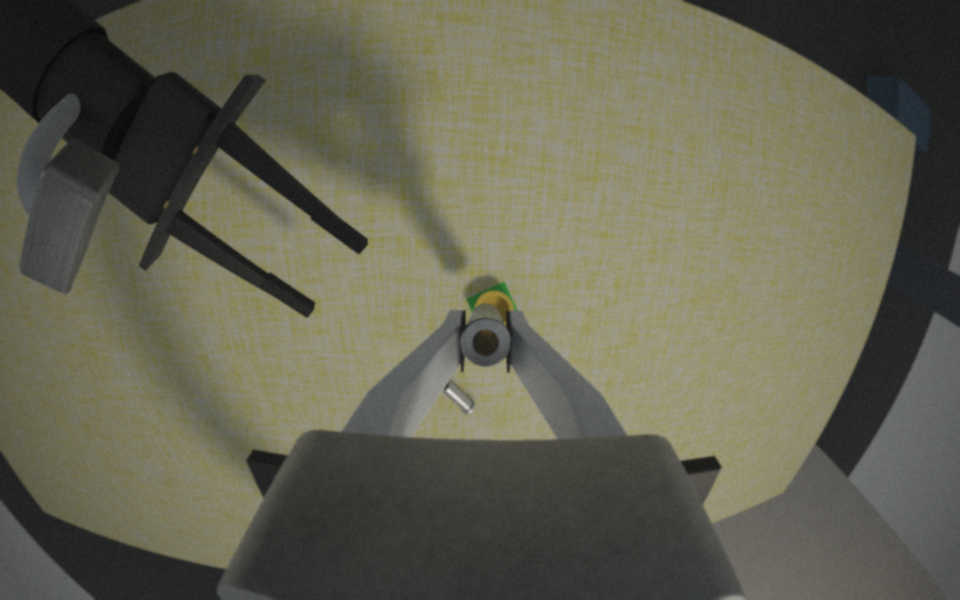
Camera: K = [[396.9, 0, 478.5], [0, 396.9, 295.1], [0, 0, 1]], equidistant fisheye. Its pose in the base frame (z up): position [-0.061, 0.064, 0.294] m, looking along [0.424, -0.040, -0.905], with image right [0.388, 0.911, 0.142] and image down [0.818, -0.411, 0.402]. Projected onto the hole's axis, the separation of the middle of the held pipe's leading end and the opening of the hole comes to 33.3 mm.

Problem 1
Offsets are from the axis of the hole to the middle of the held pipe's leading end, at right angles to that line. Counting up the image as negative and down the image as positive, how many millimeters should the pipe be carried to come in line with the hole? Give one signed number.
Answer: -1.8 mm

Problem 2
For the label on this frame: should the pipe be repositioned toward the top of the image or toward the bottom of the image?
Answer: Top

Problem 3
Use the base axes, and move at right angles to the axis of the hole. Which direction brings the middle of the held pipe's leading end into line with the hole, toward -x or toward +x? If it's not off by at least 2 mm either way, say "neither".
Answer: neither

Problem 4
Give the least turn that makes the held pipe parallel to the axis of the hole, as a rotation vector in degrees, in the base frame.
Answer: [1, 0, 0]

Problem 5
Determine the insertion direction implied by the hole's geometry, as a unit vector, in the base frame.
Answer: [0.41, 0.00, -0.91]

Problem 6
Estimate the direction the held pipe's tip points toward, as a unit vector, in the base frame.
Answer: [0.41, -0.01, -0.91]

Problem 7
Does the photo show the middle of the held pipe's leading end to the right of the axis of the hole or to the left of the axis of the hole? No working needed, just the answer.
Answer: left

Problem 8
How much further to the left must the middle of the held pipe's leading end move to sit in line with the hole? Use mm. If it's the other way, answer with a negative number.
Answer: -6.0

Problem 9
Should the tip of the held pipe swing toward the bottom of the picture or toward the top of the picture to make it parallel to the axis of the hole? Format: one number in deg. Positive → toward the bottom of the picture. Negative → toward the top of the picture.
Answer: -0.3

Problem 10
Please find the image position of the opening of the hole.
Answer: (494, 310)

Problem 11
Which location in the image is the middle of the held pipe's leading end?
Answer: (485, 316)

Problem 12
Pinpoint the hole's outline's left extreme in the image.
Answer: (478, 310)

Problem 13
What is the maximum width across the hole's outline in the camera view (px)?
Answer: 31 px

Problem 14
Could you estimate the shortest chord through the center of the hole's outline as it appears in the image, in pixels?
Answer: 30 px

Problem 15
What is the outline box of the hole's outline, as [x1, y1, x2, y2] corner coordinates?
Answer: [478, 295, 509, 326]

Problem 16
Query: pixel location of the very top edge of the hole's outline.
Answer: (494, 295)

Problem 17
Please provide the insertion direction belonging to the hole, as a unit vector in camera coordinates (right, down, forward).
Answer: [0.03, -0.03, 1.00]

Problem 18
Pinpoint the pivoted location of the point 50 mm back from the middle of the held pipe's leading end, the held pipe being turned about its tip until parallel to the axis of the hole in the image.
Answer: (484, 324)

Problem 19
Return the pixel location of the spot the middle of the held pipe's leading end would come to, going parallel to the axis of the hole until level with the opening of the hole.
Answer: (486, 313)

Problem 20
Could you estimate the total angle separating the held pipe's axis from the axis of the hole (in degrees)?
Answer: 0.6 degrees
